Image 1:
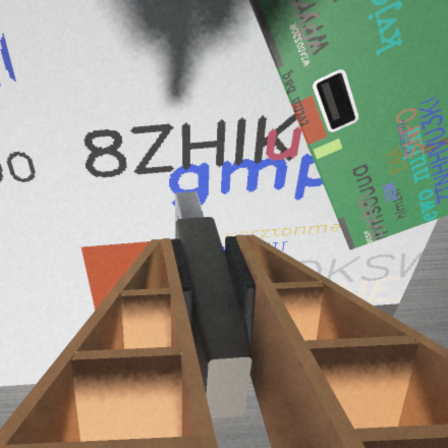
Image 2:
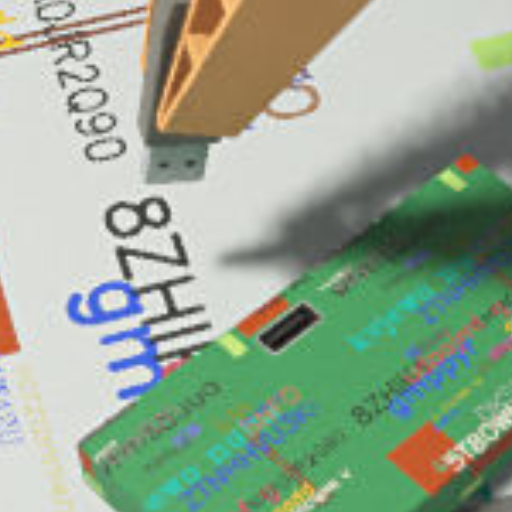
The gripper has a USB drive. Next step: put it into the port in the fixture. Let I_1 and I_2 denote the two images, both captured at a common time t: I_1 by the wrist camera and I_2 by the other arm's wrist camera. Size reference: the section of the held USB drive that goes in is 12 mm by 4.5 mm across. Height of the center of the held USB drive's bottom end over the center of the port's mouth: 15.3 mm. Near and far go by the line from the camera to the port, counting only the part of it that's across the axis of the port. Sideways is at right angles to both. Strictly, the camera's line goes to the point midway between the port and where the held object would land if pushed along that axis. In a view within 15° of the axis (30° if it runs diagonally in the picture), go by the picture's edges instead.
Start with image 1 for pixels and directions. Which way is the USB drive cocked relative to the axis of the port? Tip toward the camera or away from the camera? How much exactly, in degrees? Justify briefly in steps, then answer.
If it were straight, the USB drive would be seen about 44° from end-on
It's seen about 33° from end-on
Its rear end leans 44 - 33 = 11° toward the camera, so its tip points away from the camera
Answer: away, 11°

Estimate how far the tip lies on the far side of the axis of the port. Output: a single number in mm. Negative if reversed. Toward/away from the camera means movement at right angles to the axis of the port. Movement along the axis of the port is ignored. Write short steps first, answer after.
Image 1: tip at [185, 216], port at [336, 102]
Image 2: tip at [171, 175], port at [289, 328]
Let g be the gap along the axis, d the offset away from image 1's camera, and s the offset to the right in image 1
s ≈ -34.9 mm
In image 1 it looks 6.9 mm out along the axis: 0.62 g + 0.77 d + 0.17 s = 6.9
In image 2 it looks 30.7 mm out along the axis: 0.6 g - 0.44 d - 0.67 s = 30.7
Solving: g = 15.4 mm, d = 4.3 mm
Answer: 4.3

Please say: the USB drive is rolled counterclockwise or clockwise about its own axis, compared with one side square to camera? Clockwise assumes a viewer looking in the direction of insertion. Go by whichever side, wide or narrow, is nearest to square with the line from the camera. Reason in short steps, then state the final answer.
Across its tip, its midline runs from [174, 217] to [196, 215]
Square to the camera, that would run from [174, 219] to [195, 213]
So it's rolled about 13° clockwise
Answer: clockwise

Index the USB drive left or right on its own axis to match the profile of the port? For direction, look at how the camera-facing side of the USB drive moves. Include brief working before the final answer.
Across its tip, its midline runs from [174, 217] to [196, 215]
Matched to the port, that would run from [175, 221] to [195, 211]
So it's rolled about 28° right
Answer: left

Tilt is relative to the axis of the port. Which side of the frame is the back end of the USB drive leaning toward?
Right

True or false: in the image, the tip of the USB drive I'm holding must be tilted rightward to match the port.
True
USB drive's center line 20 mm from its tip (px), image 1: [199, 275]
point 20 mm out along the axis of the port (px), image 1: [363, 165]
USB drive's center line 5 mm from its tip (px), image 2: [174, 158]
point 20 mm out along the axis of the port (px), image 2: [287, 263]
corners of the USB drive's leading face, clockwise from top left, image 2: [139, 169], [197, 165], [203, 181], [144, 186]
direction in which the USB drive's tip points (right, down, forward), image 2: [-0.19, 0.56, 0.81]
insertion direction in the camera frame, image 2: [0.00, 0.55, 0.84]
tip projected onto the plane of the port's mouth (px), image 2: [176, 226]
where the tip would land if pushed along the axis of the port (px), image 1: [179, 169]
